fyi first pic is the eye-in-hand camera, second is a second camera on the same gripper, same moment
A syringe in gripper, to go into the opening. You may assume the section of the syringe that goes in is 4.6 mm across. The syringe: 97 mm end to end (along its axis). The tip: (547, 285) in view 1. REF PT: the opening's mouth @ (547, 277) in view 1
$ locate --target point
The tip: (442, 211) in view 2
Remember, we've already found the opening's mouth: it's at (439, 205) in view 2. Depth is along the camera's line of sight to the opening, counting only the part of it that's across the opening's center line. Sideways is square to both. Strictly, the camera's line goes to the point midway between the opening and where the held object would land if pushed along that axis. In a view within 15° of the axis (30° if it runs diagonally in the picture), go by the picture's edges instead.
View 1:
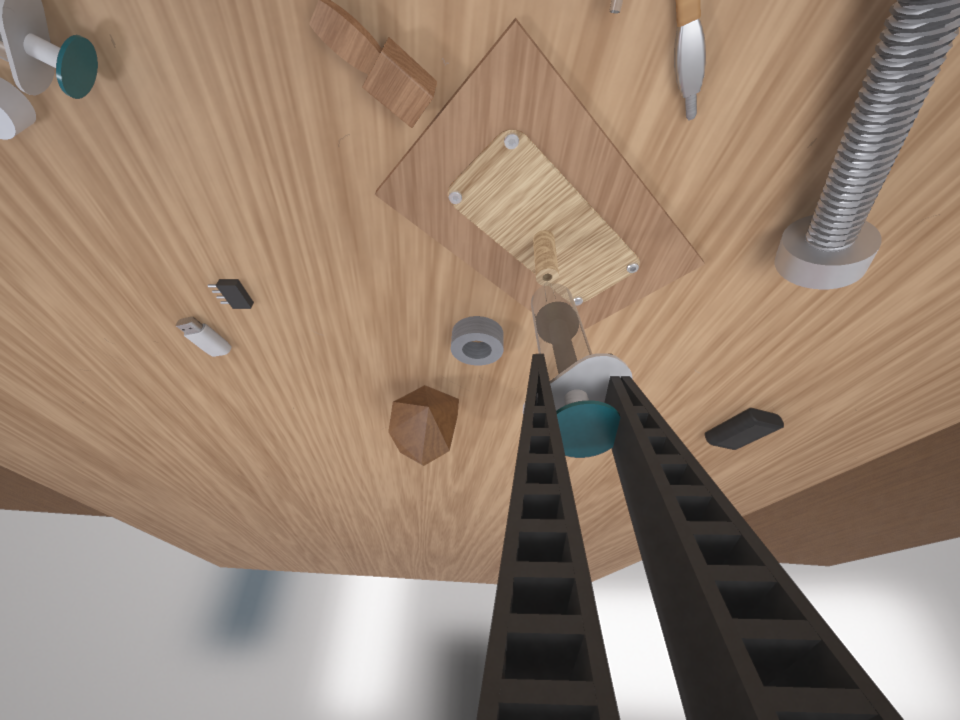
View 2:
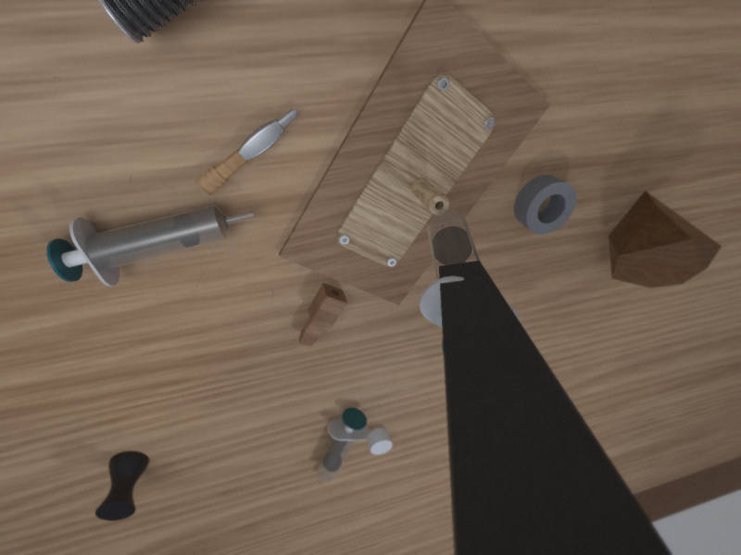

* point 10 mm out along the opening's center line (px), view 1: (548, 291)
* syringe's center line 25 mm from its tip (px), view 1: (553, 310)
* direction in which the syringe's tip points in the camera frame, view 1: [0.03, -0.59, 0.80]
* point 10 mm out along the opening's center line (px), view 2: (447, 212)
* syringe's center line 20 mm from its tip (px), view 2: (447, 229)
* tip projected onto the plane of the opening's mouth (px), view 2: (437, 206)
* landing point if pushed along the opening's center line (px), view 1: (546, 275)
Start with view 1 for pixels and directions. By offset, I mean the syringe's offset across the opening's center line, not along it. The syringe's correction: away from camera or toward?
Away from the camera.
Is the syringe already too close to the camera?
Yes
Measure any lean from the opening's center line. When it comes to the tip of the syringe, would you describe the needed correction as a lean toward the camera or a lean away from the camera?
Toward
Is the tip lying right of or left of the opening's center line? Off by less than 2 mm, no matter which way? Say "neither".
neither
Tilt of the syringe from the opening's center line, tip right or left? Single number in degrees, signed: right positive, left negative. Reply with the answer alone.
-4
